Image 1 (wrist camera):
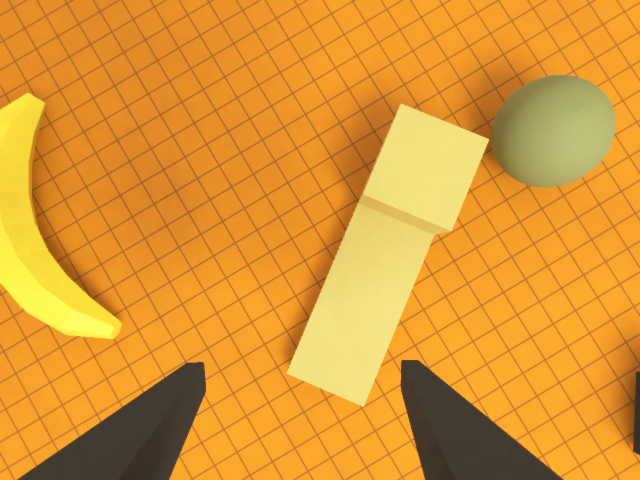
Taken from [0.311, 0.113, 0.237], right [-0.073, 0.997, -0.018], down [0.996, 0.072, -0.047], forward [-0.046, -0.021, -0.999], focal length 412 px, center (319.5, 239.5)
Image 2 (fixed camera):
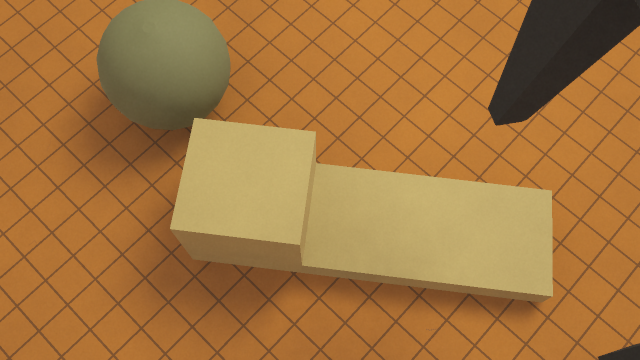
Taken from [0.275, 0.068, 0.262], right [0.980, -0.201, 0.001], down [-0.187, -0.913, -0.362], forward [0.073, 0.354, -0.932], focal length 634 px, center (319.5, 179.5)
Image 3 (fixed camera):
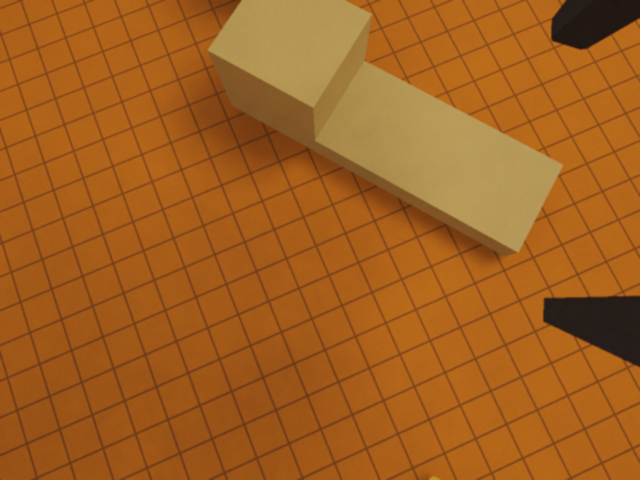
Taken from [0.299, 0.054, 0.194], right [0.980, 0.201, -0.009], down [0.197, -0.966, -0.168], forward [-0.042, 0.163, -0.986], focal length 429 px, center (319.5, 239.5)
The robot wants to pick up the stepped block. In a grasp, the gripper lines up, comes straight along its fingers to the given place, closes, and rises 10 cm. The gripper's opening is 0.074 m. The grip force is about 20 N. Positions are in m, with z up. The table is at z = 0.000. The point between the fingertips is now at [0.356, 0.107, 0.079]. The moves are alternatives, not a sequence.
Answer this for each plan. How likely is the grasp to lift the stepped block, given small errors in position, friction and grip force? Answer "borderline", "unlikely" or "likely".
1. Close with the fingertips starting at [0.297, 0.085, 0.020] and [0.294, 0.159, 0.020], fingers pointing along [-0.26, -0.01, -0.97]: unlikely
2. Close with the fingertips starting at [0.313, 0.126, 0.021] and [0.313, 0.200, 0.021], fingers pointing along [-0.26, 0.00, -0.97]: unlikely
